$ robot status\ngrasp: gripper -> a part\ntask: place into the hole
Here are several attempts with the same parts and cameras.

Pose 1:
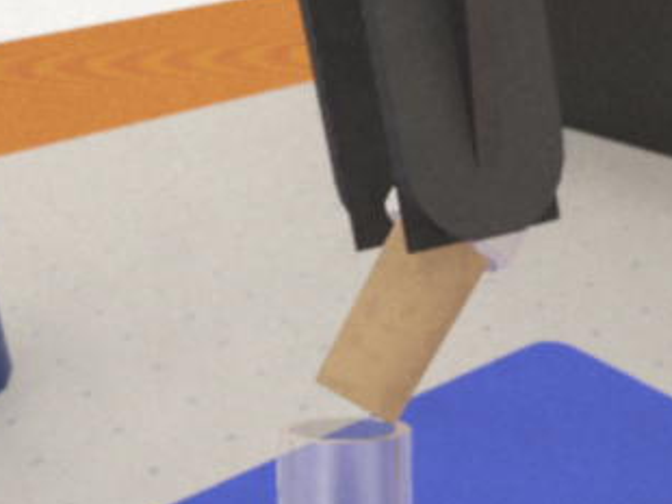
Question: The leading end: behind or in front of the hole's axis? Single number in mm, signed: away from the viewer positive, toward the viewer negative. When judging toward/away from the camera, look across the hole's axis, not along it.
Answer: -1
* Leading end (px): (353, 403)

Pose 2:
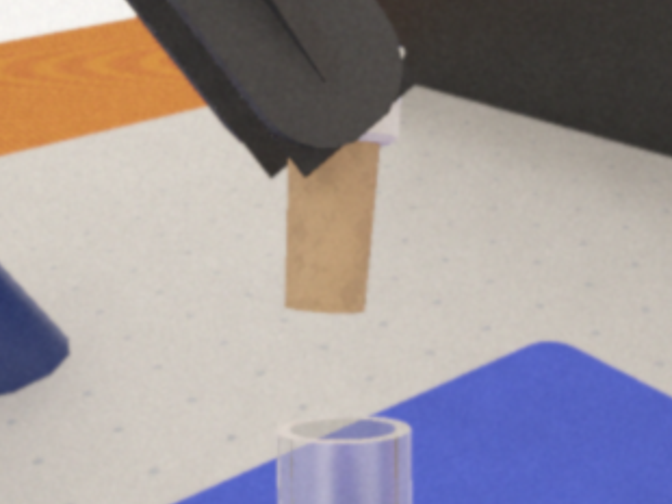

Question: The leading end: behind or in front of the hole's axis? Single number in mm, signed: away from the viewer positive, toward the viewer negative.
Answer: 16
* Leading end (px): (324, 308)

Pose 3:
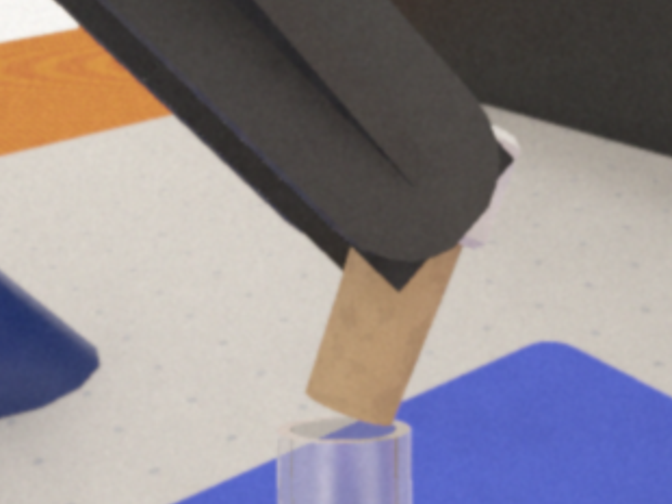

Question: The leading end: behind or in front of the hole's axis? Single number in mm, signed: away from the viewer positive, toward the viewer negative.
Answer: -2
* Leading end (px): (348, 406)

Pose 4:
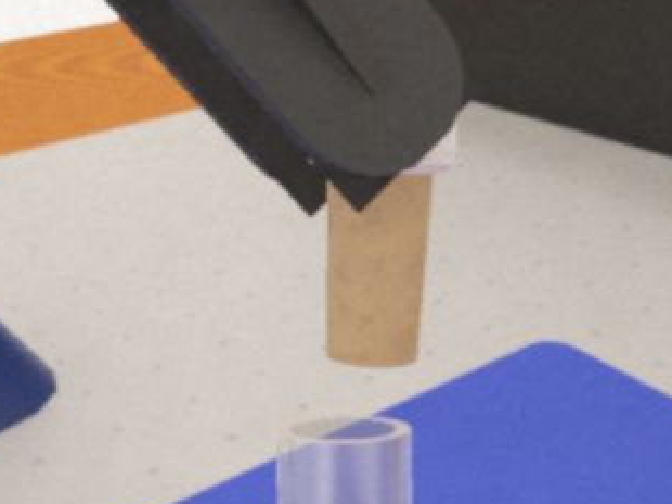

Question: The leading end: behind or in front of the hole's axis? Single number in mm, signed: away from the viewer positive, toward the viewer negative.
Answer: 1
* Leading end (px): (371, 356)

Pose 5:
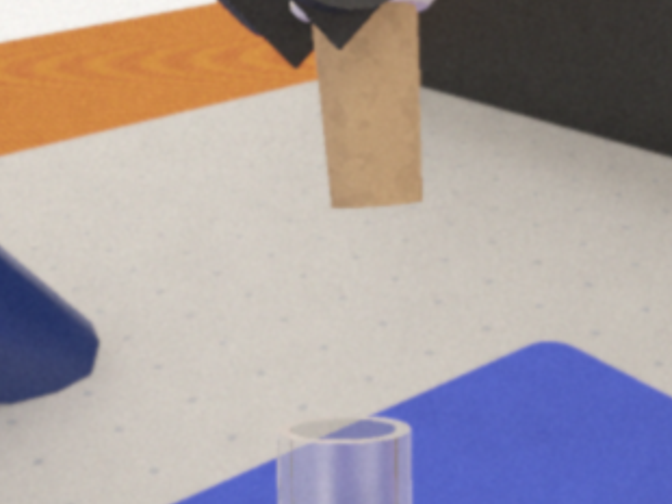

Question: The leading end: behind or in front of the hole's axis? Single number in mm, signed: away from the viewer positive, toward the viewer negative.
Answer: 2
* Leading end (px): (376, 204)

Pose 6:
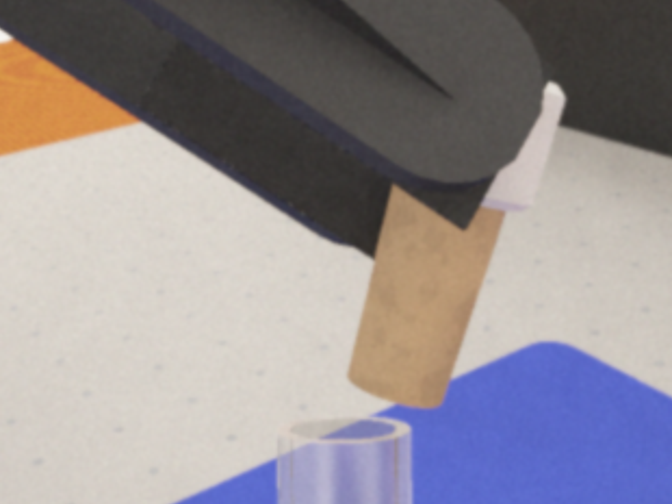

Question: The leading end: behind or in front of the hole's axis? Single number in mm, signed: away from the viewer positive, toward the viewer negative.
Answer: -8
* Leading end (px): (394, 388)

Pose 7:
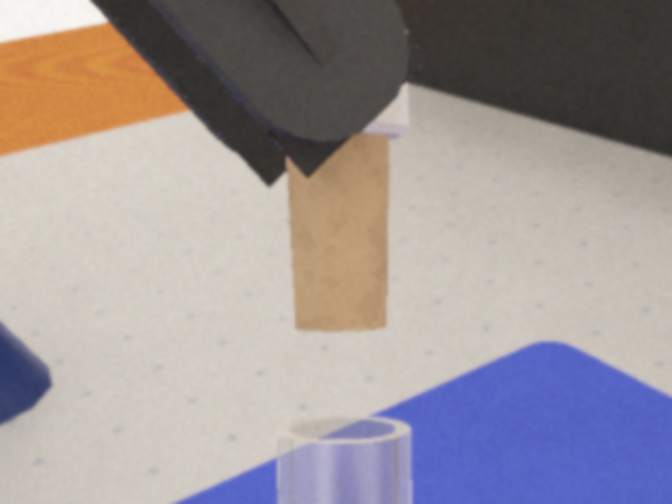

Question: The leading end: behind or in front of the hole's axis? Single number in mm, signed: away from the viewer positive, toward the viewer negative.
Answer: 0
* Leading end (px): (341, 327)

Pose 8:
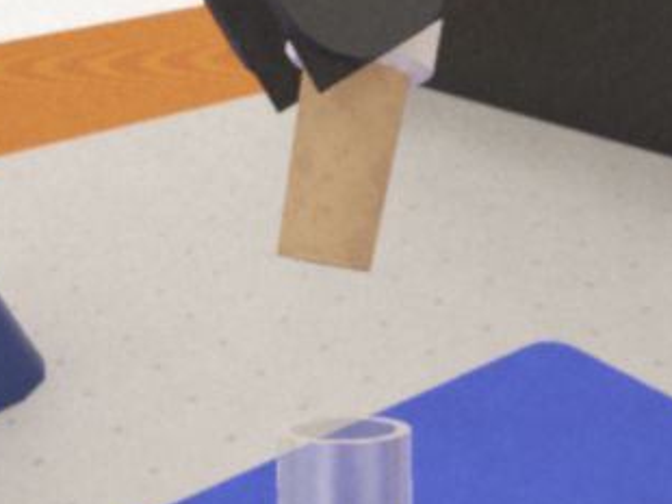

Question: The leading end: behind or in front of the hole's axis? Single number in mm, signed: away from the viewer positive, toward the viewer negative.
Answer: -4
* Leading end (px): (322, 264)
